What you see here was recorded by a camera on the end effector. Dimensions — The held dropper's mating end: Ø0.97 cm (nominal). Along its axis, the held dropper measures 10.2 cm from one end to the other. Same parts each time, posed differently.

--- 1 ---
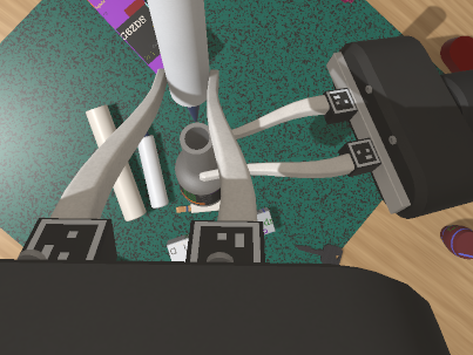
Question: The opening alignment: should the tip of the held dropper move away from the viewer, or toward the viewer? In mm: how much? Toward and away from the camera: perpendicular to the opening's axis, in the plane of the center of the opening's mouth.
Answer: toward, 7.1 mm
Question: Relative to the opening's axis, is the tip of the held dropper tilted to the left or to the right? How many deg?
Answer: 0°
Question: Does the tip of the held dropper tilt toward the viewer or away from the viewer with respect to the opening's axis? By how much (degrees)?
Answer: 0°
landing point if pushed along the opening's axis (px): (196, 124)
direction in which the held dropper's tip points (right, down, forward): [-0.02, 0.48, 0.88]

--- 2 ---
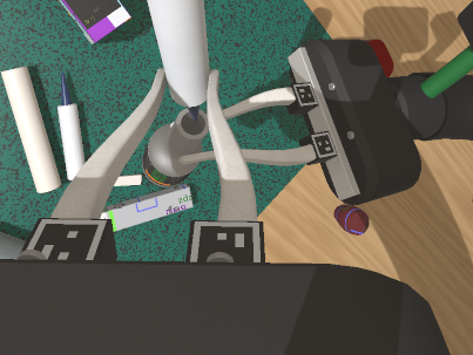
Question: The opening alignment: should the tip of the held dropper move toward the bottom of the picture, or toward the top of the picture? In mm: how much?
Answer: down, 1.3 mm
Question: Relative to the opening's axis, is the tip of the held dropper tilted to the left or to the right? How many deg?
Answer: right, 17°
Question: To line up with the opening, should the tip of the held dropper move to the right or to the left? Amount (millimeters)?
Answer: left, 0.8 mm
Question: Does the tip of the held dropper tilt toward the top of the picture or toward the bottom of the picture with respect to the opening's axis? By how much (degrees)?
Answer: down, 3°
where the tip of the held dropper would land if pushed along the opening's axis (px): (194, 120)
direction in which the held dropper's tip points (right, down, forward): [-0.02, 0.48, 0.88]

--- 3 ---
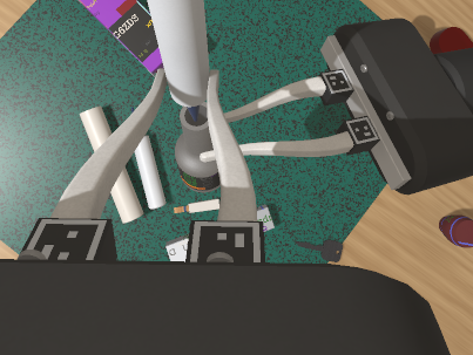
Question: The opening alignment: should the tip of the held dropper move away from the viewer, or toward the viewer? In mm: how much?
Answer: away, 2.7 mm
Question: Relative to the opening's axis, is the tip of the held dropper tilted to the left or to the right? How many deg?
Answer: 0°
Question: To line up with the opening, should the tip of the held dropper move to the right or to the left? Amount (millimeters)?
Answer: right, 0.9 mm
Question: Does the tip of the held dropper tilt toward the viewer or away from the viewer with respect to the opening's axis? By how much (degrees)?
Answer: away, 2°
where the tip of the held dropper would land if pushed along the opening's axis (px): (195, 120)
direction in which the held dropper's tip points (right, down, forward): [-0.02, 0.48, 0.88]

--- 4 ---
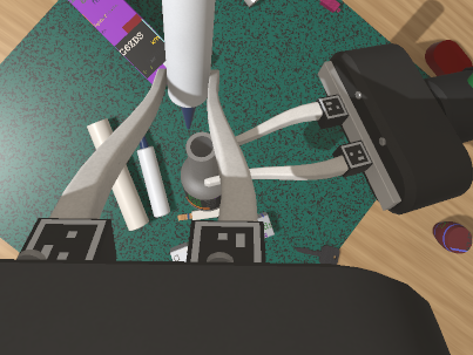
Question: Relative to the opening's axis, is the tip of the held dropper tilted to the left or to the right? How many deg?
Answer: left, 5°
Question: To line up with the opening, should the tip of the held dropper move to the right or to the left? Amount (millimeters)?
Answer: right, 4.9 mm
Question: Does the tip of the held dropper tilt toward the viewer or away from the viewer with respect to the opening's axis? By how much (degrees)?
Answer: toward, 4°
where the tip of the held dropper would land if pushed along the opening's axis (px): (192, 147)
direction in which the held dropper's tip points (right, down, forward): [-0.10, 0.57, 0.82]

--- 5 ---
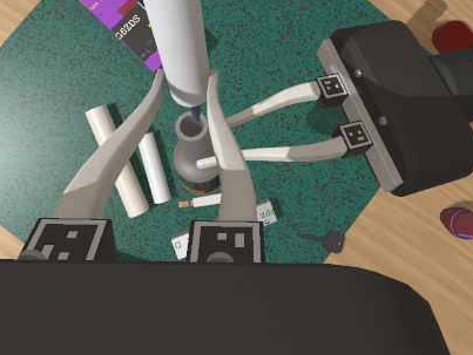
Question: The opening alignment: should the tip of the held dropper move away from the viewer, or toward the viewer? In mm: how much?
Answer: away, 2.2 mm
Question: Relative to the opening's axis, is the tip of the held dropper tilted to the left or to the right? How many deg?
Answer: 0°
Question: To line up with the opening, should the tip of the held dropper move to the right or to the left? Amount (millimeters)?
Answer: left, 3.6 mm
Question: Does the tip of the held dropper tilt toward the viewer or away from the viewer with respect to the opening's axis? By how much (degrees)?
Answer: 0°
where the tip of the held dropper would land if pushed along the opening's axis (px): (199, 128)
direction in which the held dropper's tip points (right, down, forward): [0.00, 0.48, 0.88]

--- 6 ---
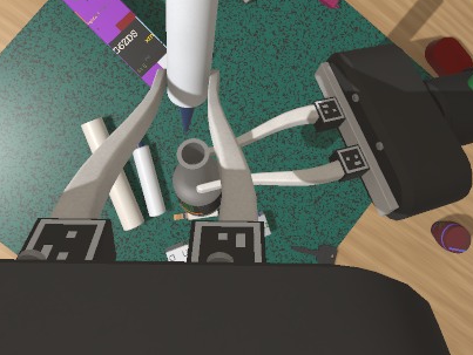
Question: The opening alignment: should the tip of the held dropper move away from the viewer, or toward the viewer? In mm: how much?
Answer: toward, 4.4 mm
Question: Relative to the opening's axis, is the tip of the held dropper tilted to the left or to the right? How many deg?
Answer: left, 8°
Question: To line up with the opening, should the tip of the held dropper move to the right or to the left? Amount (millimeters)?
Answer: right, 1.0 mm
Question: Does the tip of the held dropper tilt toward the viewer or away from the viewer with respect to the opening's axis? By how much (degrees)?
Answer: toward, 7°
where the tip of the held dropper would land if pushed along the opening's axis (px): (189, 146)
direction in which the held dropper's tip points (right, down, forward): [-0.12, 0.60, 0.79]

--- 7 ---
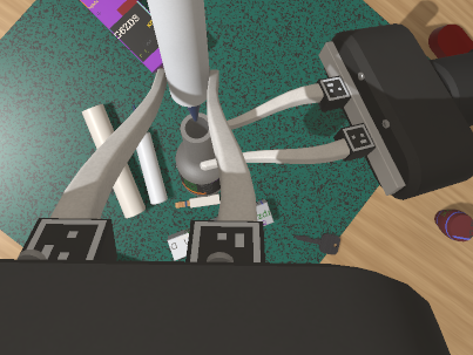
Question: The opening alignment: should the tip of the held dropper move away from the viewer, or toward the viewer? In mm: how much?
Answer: 0.0 mm
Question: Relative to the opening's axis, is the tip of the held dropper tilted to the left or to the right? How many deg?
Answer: 0°
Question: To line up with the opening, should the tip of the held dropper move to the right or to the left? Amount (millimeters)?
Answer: 0.0 mm
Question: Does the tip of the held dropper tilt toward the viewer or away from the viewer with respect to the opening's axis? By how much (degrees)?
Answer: 0°
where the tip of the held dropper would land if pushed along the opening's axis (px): (197, 127)
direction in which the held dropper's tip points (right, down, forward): [-0.02, 0.48, 0.88]

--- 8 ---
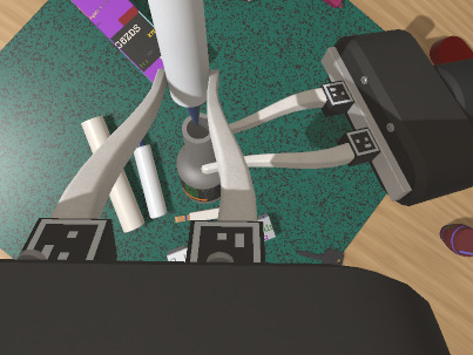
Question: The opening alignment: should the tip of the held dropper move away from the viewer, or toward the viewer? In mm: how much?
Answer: away, 0.2 mm
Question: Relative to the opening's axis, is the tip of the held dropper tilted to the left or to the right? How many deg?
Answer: right, 1°
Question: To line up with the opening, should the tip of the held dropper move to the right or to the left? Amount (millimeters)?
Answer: right, 0.9 mm
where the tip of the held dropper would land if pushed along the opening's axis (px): (197, 128)
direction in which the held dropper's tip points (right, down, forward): [-0.01, 0.52, 0.85]
